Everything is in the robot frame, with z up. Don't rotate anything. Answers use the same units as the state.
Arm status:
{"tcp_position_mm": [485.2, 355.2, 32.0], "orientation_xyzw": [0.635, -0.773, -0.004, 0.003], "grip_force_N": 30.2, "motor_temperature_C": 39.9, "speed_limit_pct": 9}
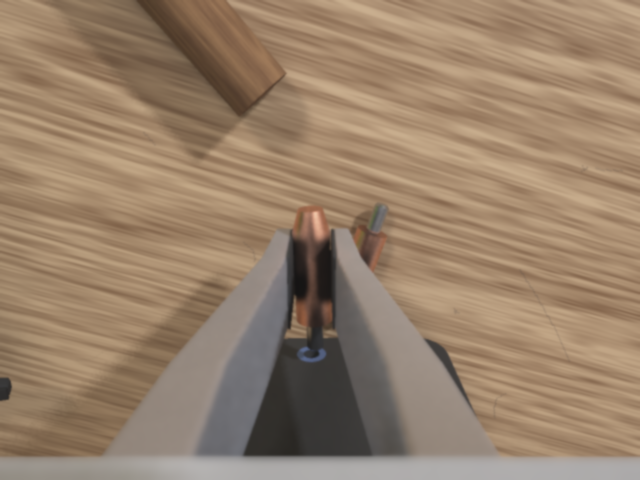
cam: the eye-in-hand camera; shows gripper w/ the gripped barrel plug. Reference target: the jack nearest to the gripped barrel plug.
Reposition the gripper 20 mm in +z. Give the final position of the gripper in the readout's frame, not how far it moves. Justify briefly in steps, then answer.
Now at [485.2, 355.2, 32.0]
Move by [0.0, 0.0, 20.0]
x: 485.2 + 0.0 = 485.2
y: 355.2 + 0.0 = 355.2
z: 32.0 + 20.0 = 52.0
=> [485.2, 355.2, 52.0]
